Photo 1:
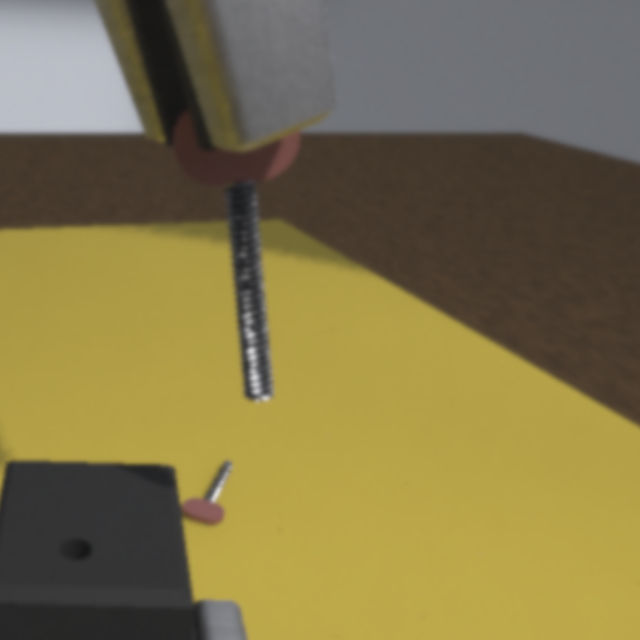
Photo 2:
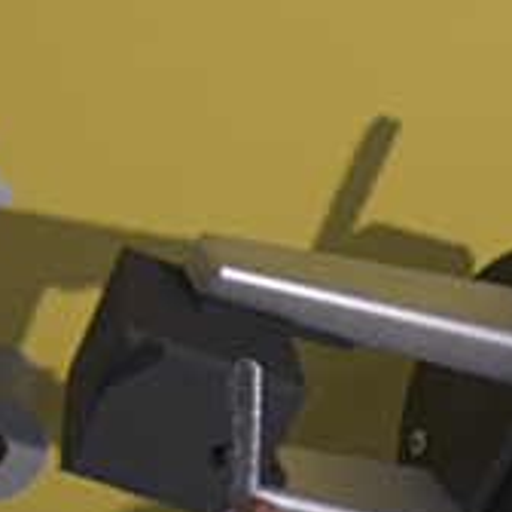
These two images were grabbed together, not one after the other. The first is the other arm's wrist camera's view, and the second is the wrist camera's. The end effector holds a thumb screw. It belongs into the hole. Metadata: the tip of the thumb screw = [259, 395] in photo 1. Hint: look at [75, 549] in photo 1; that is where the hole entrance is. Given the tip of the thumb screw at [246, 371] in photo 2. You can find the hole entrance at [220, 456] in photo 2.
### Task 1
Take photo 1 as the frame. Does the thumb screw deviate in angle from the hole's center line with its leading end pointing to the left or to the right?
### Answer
Right

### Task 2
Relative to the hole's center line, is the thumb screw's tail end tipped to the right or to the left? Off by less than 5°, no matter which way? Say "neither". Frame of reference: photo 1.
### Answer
Left

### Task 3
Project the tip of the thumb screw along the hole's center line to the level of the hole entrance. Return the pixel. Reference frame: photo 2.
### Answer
[233, 310]

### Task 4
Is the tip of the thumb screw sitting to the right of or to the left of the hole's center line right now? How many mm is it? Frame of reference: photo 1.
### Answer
Right, 21.7 mm

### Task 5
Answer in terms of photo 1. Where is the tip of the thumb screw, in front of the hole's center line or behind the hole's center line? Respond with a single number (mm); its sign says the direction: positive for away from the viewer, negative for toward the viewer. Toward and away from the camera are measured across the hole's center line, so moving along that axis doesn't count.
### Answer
10.2

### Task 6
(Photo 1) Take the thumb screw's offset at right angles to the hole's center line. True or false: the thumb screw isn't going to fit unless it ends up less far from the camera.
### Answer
True

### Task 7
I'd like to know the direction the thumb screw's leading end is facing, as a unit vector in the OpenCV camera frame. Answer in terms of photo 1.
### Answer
[0.13, 0.96, 0.26]

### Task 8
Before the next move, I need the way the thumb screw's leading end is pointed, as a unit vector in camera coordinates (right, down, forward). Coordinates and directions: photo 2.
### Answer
[0.02, -0.38, 0.93]

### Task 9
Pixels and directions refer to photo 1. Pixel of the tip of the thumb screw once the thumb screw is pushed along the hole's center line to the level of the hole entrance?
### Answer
[246, 516]

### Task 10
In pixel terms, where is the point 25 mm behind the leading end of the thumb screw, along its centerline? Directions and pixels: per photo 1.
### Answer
[241, 202]

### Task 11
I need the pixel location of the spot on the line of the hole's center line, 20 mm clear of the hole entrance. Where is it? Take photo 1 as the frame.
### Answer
[79, 406]

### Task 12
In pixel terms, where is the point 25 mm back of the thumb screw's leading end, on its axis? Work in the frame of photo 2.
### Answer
[239, 508]

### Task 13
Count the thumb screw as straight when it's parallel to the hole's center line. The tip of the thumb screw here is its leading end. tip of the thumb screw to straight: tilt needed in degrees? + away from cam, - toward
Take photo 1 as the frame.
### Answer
+3°

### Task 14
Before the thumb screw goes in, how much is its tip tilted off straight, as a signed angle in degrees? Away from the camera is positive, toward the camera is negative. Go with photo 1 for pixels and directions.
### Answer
-3°
